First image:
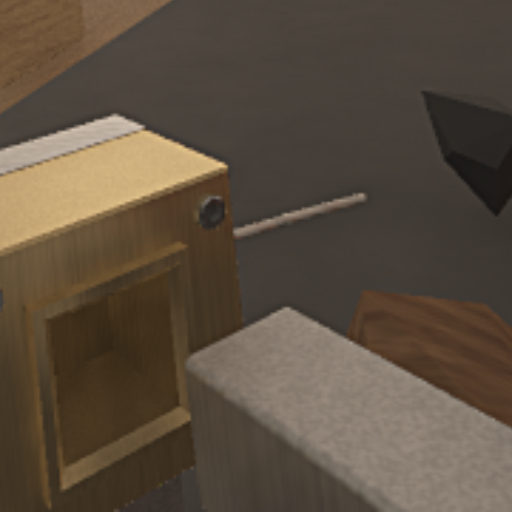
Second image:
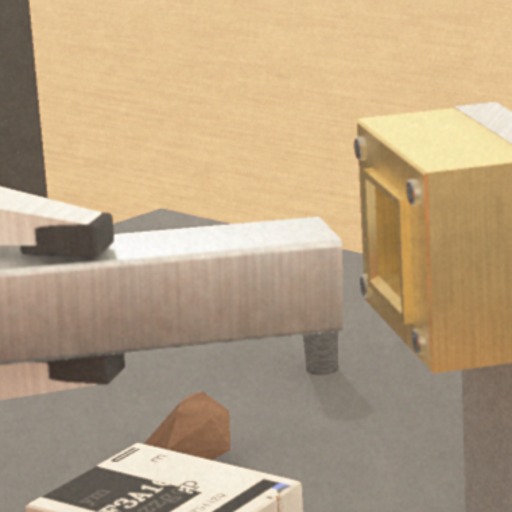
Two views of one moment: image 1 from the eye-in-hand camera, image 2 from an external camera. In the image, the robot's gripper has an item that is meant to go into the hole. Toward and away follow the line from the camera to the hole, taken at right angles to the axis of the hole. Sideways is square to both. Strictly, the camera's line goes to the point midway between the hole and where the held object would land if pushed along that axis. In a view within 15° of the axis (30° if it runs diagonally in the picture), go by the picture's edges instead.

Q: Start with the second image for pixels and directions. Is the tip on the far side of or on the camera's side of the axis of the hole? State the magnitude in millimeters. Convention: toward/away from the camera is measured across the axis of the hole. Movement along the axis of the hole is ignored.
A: 10 mm to the camera's side
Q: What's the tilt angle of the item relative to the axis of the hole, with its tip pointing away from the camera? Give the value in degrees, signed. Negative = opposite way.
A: 1
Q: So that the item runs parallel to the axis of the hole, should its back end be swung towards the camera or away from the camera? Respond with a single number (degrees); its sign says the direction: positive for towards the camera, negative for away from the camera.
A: -1
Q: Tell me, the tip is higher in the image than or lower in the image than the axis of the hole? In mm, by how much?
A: 5 mm lower
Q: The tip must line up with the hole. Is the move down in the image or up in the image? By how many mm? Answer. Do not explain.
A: 5 mm up
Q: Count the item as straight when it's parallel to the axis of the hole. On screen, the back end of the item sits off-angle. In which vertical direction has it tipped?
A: Up
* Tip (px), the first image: [249, 403]
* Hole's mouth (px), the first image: [123, 371]
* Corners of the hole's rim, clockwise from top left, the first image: [54, 327], [172, 275], [186, 411], [69, 475]
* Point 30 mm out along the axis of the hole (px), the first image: [269, 500]
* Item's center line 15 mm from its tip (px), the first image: [333, 464]
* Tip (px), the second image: [330, 273]
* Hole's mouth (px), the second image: [383, 245]
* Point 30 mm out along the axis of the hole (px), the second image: [249, 261]
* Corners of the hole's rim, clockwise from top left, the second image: [367, 187], [395, 211], [399, 304], [371, 276]
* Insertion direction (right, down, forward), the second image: [0.97, -0.12, 0.22]
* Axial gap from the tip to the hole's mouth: 15 mm
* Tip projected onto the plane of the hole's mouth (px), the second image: [397, 264]
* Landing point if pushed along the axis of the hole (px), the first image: [181, 351]
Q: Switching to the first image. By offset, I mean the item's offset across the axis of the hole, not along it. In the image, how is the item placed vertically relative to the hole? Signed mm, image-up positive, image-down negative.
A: +7 mm
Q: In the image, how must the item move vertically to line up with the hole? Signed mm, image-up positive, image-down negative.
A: -7 mm
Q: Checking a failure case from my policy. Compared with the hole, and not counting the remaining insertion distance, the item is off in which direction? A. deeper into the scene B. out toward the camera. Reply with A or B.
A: A
